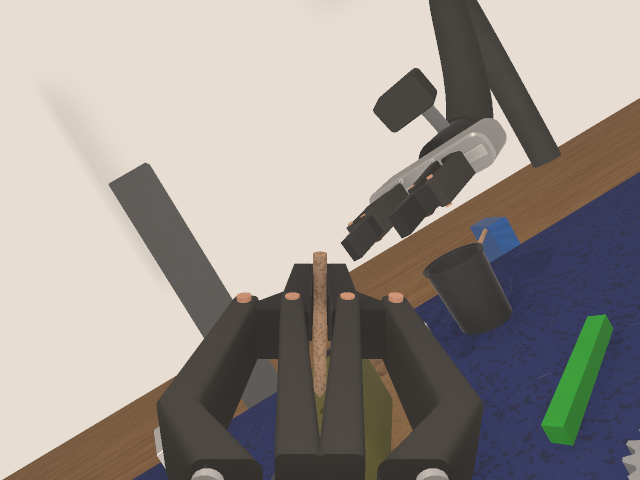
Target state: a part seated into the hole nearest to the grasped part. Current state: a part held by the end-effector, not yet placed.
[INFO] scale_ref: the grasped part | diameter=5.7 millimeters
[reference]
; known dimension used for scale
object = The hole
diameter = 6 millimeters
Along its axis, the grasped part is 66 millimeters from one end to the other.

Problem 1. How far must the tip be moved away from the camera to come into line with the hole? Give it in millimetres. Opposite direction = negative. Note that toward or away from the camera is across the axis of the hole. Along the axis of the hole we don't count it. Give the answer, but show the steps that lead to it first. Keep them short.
Tip at (320, 395), hole at (325, 408)
Gap along the axis ≈ 5.0 mm
Pushed straight in, it lands at (325, 404)
Its miss has a component of 3.3 px away from the camera
Scale that way ≈ 0.97 px/mm
Offset = 3.3 / 0.97 = 3.4 mm
So: -3.4

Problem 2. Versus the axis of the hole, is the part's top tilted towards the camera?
yes

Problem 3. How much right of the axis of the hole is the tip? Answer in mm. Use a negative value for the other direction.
1.0

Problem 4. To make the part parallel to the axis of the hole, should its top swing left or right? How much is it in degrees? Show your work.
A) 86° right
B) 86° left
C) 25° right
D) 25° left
Tip at (320, 395)
50 mm back along its center line: (320, 291)
If it were straight, that would be at (261, 299)
The difference has a component of 51.1 px right
At about 2.4 px/mm, that's 51.1 / 2.4 = 21.3 mm
Its top leans asin(21.3 / 50) = 25° that way, so its tip points left
So: D
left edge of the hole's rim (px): (319, 413)
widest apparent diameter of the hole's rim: 14 px
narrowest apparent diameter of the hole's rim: 6 px
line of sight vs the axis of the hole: 66°
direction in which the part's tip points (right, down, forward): [0.00, 0.96, 0.29]
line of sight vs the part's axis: 51°
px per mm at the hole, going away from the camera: 1.0
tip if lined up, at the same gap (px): (319, 399)
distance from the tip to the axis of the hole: 3.5 mm
